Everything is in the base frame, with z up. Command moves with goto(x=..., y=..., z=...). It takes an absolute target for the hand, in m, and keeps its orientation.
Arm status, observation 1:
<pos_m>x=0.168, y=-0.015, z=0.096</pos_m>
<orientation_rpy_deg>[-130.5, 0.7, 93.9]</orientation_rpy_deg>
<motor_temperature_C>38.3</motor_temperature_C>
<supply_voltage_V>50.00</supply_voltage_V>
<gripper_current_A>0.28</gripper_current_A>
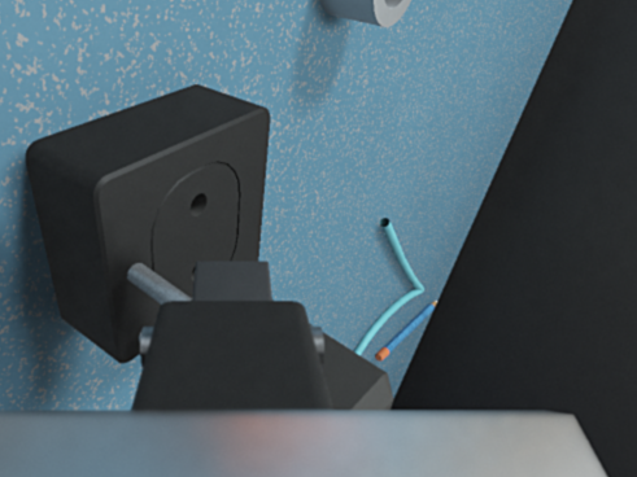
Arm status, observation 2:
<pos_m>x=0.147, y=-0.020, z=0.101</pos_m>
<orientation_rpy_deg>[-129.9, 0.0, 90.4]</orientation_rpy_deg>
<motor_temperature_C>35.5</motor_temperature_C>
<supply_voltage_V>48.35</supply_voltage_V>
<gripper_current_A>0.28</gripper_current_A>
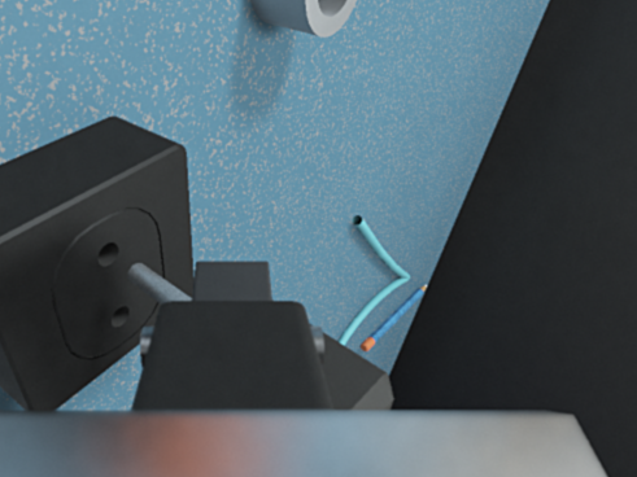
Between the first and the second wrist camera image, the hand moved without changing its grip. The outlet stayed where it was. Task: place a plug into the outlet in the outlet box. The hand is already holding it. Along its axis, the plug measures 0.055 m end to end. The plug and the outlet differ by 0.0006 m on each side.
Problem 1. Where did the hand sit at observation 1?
x=0.168, y=-0.015, z=0.096

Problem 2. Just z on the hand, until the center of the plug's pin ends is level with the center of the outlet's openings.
goto(x=0.147, y=-0.020, z=0.092)

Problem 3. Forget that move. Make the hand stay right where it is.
goto(x=0.147, y=-0.020, z=0.101)
